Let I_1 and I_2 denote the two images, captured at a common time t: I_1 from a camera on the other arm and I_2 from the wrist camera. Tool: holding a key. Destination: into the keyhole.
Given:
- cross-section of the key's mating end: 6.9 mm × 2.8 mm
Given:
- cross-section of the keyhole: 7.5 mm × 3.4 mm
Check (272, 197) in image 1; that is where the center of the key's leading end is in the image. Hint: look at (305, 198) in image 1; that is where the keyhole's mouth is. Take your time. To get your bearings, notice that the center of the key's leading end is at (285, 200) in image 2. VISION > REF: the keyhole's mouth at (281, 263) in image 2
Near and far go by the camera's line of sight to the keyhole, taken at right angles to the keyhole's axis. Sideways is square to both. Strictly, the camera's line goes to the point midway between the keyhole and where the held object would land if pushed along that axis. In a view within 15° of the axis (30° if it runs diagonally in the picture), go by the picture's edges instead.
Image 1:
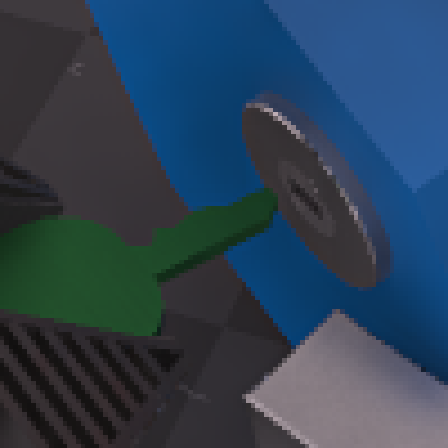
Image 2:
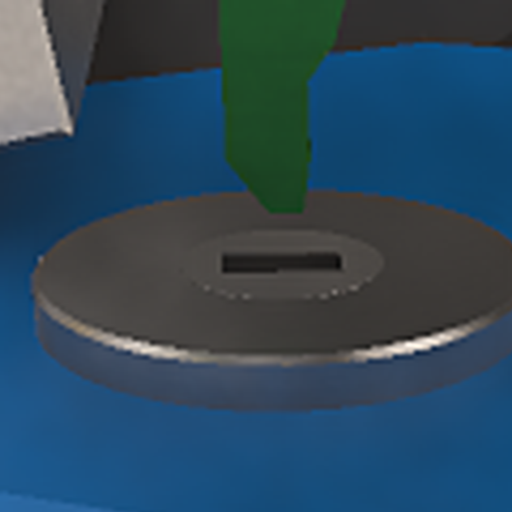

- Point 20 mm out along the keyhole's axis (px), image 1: (190, 275)
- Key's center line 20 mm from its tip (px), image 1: (152, 258)
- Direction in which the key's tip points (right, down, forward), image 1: [0.77, -0.33, 0.55]
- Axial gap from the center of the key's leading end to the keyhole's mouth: 5 mm
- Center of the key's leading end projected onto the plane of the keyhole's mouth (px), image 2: (286, 288)
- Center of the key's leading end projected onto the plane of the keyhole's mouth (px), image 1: (301, 178)

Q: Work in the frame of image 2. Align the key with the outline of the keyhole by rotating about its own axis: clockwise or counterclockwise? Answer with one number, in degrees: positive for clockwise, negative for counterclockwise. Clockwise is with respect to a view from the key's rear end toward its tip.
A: -1.8

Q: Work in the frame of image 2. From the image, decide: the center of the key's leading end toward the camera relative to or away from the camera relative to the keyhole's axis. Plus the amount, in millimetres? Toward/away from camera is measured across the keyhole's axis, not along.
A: 4 mm toward

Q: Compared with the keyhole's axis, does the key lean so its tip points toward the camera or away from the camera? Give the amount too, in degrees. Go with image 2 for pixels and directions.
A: 11.2 degrees away

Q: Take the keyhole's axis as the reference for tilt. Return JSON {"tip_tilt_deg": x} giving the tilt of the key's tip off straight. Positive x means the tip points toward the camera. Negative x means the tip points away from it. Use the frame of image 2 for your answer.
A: {"tip_tilt_deg": -11.2}

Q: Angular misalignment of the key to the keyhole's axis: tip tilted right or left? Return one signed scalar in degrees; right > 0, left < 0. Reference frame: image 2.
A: -0.3

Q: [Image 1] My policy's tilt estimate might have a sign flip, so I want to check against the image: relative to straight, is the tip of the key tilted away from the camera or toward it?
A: The tip is tilted away from the camera.

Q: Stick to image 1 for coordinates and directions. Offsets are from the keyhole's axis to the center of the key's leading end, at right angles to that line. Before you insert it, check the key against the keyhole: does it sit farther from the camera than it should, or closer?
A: Closer

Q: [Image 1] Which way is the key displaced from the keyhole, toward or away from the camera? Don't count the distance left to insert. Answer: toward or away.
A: toward
